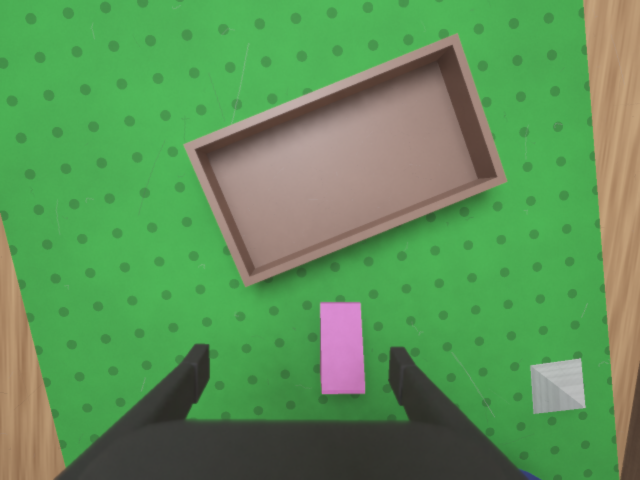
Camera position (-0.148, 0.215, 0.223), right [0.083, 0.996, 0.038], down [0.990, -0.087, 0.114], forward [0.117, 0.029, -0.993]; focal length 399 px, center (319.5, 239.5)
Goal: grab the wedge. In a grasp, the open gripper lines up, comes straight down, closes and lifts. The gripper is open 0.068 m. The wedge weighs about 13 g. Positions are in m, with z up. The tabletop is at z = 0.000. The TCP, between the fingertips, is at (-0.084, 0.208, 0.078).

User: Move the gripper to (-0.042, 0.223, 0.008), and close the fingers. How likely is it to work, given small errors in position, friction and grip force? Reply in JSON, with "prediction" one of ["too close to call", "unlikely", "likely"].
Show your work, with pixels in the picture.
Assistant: Open fingertips: (275, 379) and (394, 381)
Their height above the table: 0.008 m
Way in: clear.
The fingers overlap it by 0.018 m from their tips.
Width at the pads: 0.022 m
Once gripped, the pads press on it head-on.
Weight: about 13 g
Center of mass: (340, 352), 0.015 m horizontally from the middle of where it's gripped
The pads can hold that.
Answer: {"prediction": "likely"}

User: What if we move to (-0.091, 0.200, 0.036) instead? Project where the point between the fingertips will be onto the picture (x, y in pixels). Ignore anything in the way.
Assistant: (284, 314)

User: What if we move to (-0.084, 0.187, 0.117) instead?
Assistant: (225, 428)

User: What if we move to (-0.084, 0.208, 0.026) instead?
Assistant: (301, 320)
